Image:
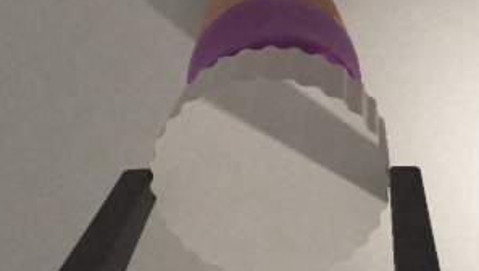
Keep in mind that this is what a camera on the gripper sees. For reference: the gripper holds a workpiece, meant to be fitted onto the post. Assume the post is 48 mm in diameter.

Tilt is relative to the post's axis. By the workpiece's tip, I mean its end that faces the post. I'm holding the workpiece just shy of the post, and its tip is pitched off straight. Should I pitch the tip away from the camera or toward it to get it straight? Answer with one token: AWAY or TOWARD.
AWAY
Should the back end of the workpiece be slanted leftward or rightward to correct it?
It should be slanted rightward.
